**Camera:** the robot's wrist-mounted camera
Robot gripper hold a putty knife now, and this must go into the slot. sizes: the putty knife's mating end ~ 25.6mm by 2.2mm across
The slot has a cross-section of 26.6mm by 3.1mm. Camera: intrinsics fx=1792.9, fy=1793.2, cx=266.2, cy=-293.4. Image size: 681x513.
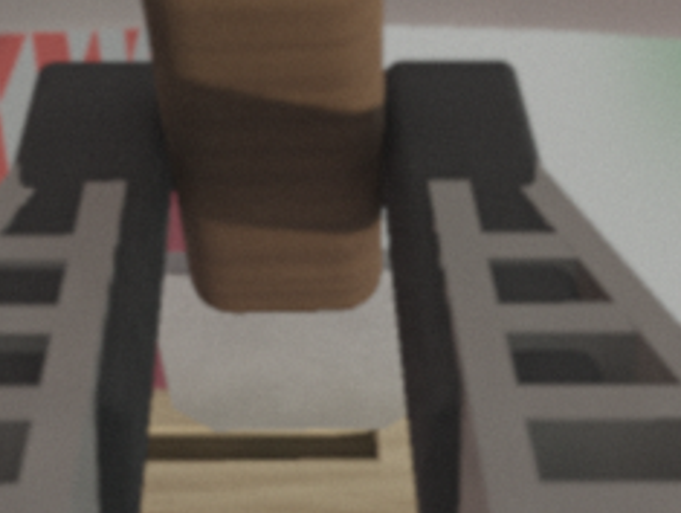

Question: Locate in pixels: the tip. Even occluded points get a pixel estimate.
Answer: (300, 424)
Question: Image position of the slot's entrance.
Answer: (254, 444)
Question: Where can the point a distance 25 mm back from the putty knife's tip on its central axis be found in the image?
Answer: (292, 326)
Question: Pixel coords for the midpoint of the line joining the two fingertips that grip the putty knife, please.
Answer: (276, 131)
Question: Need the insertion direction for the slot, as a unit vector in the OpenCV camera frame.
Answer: [0.01, 0.67, 0.74]
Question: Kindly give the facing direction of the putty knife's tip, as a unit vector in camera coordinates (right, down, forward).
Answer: [0.05, 0.67, 0.74]
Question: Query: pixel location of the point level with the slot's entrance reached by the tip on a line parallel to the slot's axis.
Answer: (300, 446)
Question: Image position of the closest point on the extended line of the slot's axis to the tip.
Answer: (253, 421)
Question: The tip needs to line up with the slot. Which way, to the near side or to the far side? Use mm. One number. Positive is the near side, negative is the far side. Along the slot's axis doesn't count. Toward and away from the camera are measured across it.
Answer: -0.3
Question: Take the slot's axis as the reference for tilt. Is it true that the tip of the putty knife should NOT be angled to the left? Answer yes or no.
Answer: no
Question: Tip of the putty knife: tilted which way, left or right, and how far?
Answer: 2° to the right
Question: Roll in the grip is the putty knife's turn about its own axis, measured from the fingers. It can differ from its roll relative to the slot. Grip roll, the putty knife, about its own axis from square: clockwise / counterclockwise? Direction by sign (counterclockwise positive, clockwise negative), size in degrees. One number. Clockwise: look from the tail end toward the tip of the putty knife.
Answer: 0
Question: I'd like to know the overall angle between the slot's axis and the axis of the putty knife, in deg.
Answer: 2
